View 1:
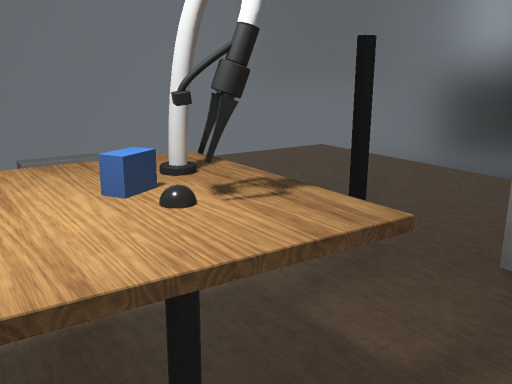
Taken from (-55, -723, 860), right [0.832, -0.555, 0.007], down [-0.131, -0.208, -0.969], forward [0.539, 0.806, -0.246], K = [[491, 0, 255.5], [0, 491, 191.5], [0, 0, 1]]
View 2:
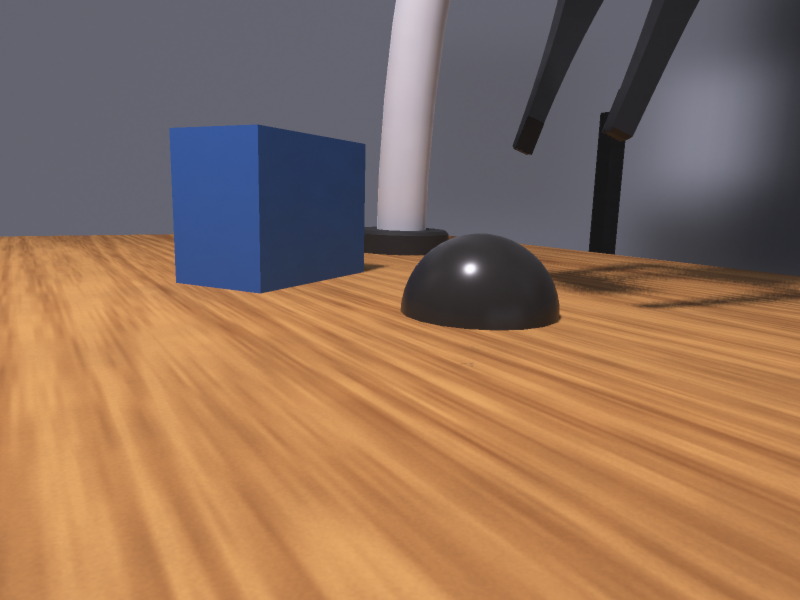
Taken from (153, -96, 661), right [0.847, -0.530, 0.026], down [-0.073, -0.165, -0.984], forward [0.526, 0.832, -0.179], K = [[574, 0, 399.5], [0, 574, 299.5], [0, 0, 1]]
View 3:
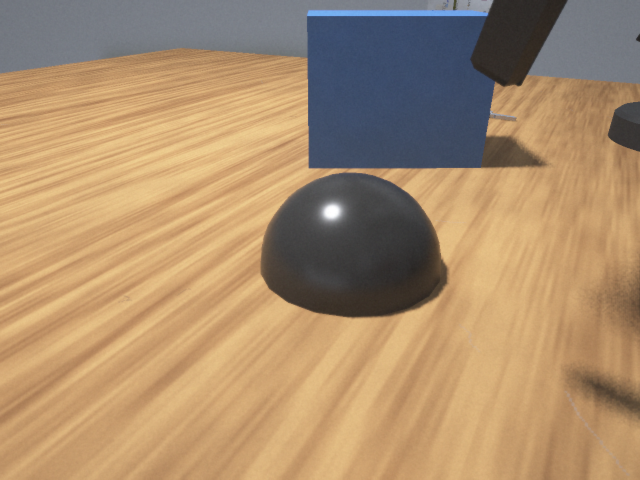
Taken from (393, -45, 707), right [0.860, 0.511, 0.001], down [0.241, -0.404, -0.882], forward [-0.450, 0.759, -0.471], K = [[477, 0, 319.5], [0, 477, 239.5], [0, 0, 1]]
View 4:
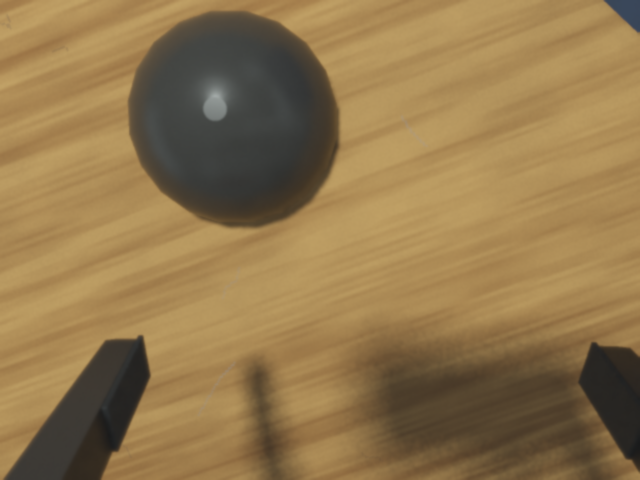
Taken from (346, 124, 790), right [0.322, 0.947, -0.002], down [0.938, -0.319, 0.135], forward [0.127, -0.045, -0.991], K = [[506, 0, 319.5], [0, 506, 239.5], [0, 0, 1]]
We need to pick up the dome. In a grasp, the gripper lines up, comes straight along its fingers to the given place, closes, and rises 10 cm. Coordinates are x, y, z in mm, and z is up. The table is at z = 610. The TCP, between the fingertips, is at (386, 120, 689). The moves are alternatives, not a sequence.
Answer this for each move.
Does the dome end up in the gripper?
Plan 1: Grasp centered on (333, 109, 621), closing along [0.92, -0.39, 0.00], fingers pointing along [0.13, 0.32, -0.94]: Yes
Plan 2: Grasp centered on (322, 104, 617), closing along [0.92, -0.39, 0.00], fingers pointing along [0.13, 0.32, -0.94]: Yes
